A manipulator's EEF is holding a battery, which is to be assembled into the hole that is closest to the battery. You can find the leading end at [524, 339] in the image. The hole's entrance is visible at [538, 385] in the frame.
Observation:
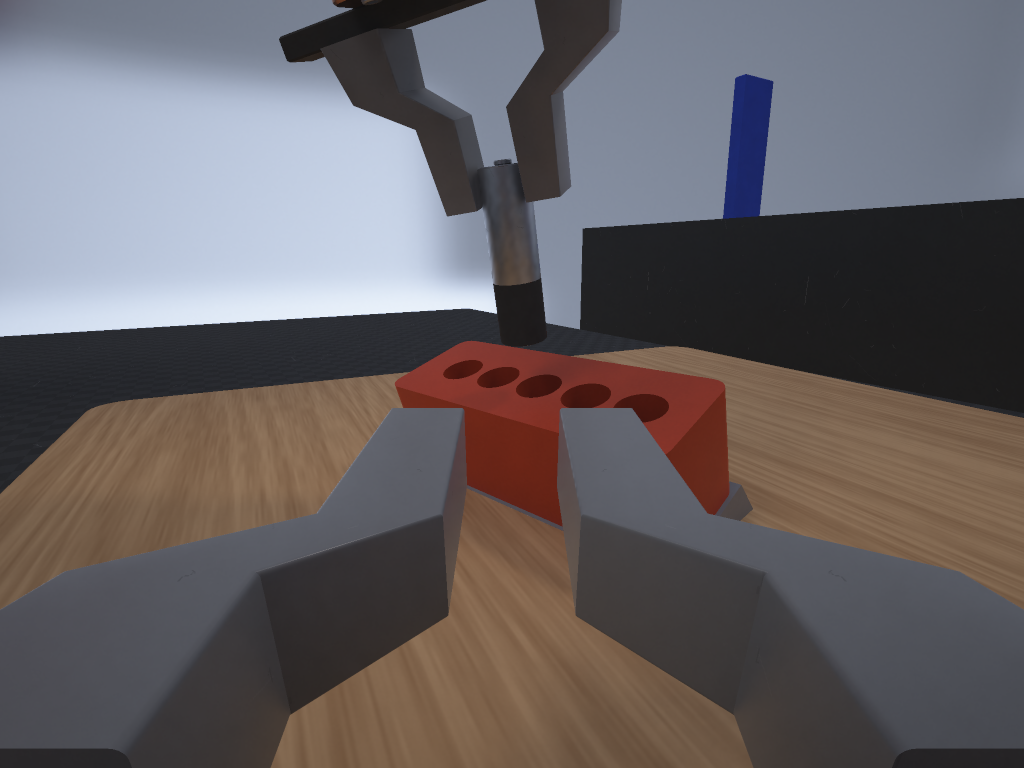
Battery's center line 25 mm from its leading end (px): [514, 257]
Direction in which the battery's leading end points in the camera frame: [0.12, 0.92, 0.38]
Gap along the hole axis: 16.4 mm
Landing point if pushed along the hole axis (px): [534, 385]
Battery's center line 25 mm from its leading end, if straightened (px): [506, 260]

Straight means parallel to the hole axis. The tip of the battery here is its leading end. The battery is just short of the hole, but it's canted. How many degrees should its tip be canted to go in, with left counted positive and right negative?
-6°

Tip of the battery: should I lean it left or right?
Right.

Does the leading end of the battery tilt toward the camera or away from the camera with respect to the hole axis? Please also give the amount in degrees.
4° toward

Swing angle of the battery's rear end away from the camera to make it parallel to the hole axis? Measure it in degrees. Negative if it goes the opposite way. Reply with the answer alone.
-4
